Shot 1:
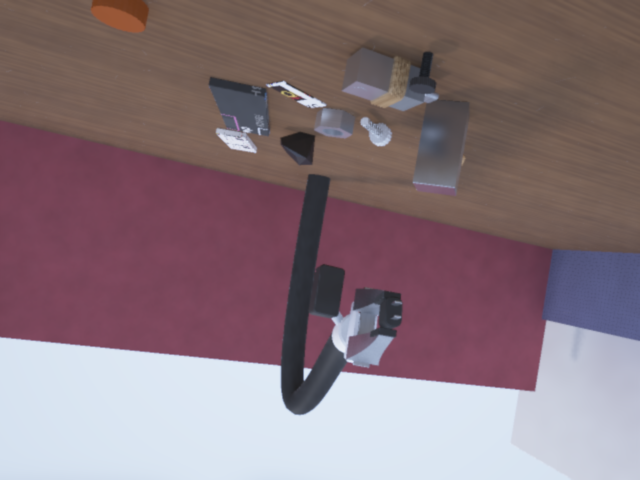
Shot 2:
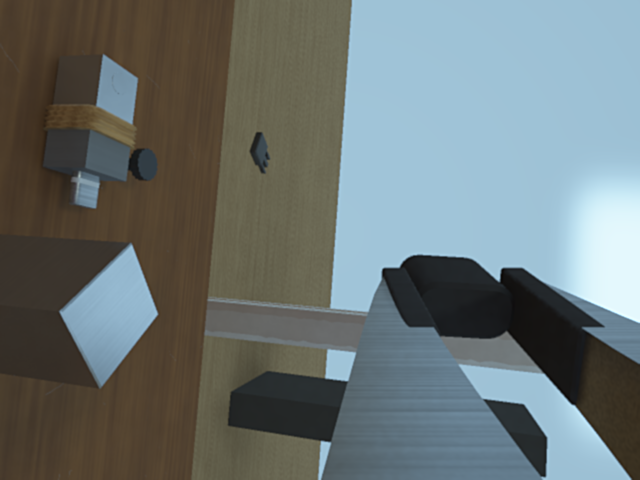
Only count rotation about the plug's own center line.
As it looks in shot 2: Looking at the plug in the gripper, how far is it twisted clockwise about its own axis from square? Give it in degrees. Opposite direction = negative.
4
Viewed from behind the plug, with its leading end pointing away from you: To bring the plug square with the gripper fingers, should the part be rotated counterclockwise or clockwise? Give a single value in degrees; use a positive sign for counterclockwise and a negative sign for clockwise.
4
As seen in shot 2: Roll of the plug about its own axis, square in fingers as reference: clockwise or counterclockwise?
Clockwise
